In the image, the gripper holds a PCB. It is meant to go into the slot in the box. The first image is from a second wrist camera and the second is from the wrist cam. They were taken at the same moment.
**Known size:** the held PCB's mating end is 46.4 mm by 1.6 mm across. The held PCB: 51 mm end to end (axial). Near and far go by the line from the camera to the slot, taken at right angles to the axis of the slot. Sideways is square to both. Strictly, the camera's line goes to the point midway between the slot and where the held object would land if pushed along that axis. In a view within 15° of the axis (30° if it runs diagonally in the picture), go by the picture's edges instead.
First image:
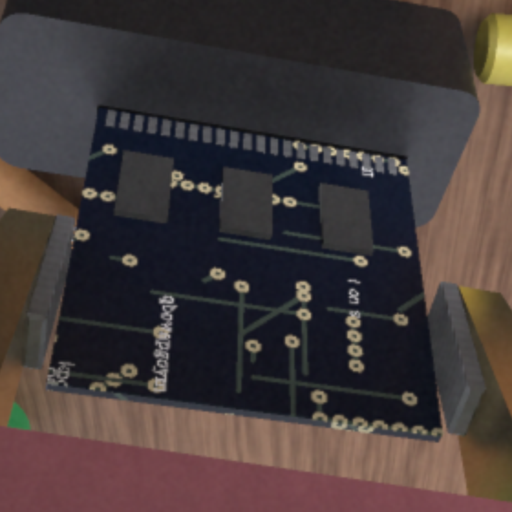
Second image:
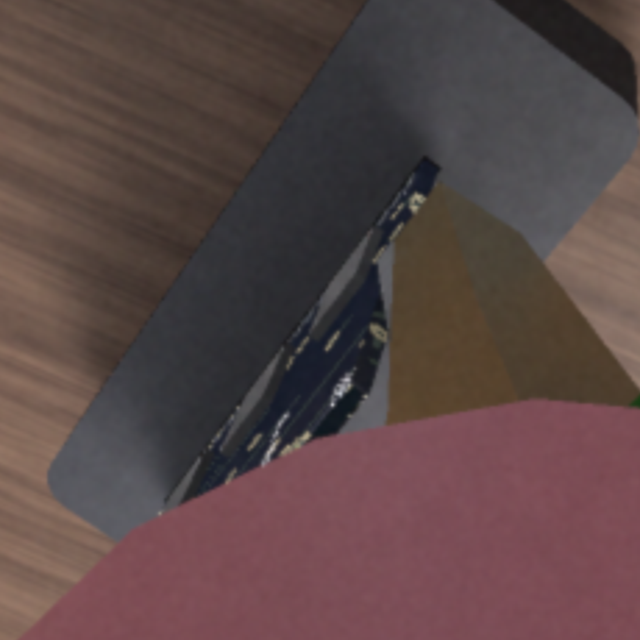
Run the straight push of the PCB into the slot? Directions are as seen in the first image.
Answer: Yes. It's lined up and straight, so slide it straight in.
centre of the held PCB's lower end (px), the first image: (254, 137)
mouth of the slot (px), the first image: (255, 136)
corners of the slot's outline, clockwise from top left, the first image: (97, 104), (408, 156), (404, 166), (96, 115)
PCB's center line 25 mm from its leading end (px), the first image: (252, 256)
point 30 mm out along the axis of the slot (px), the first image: (253, 281)
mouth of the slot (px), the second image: (292, 347)
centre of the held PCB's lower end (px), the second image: (292, 348)
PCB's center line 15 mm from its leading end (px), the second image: (264, 411)
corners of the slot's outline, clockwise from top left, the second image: (424, 154), (442, 168), (179, 511), (164, 501)
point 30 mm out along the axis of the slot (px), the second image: (231, 486)
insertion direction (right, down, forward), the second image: [0.19, -0.50, 0.85]
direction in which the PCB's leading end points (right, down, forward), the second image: [0.19, -0.49, 0.85]
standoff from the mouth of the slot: 0.3 mm
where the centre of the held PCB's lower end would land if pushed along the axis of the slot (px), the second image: (292, 346)
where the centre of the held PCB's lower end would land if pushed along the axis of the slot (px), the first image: (254, 136)
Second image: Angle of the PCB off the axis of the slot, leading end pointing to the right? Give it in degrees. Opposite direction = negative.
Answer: 0
